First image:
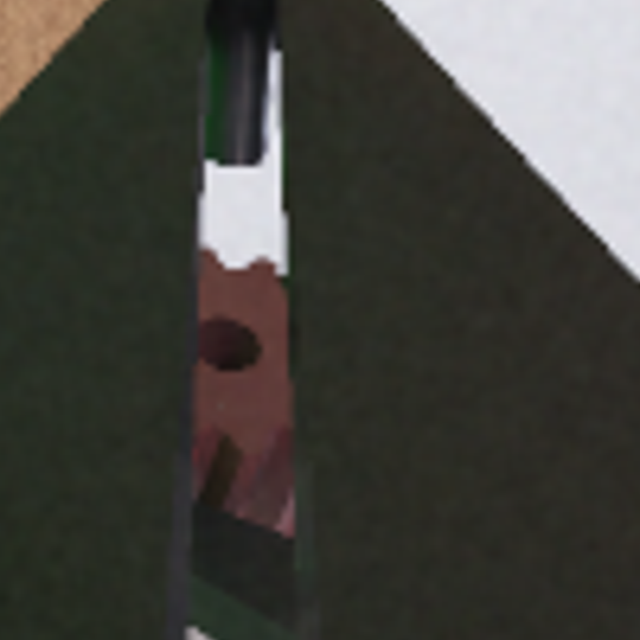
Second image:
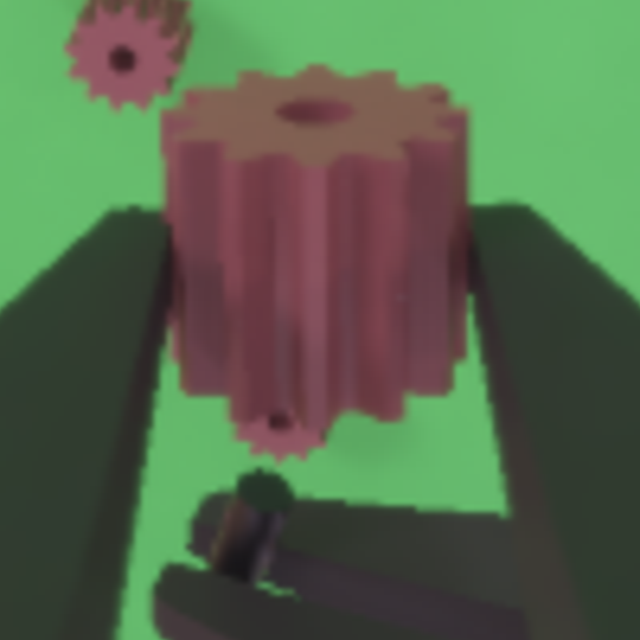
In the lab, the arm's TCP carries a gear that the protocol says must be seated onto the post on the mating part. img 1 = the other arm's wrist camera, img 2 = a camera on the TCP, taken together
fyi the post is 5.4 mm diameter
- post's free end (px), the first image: (234,155)
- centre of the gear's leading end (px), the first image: (225,344)
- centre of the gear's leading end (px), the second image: (318,358)
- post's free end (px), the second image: (265,490)
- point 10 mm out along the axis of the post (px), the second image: (292,417)
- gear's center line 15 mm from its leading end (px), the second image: (316,193)
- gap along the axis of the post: 18 mm
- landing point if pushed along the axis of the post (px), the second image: (267,493)
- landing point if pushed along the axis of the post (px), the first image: (236,157)
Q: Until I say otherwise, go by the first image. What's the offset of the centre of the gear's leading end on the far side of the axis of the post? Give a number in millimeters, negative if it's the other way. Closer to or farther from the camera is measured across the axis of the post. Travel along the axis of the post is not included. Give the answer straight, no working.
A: 0
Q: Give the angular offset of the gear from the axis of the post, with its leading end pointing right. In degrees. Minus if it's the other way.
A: 10
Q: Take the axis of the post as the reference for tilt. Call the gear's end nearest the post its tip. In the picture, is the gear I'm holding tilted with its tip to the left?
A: No
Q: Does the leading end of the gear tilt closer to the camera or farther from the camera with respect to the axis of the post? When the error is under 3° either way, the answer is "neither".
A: closer
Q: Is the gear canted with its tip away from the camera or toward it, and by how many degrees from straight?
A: Tip toward the camera, 19°
